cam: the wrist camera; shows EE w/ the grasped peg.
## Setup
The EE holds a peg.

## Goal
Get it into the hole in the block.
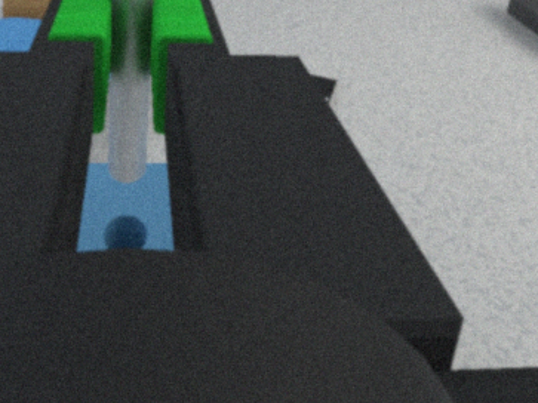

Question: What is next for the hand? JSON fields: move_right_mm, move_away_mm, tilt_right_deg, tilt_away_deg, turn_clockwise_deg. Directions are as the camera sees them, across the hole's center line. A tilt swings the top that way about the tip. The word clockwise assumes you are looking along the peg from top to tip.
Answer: {"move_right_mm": 0.0, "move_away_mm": -0.4, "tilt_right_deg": 0, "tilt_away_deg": 0, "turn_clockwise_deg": 0}
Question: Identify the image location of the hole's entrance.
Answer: (125, 234)
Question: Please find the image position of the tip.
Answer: (127, 167)
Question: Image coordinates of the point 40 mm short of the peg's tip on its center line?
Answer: (131, 27)
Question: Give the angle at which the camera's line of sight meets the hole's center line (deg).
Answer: 49 deg
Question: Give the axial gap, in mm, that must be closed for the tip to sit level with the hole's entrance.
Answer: 21.2 mm
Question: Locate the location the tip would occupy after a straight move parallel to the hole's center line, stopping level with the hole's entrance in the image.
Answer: (125, 233)
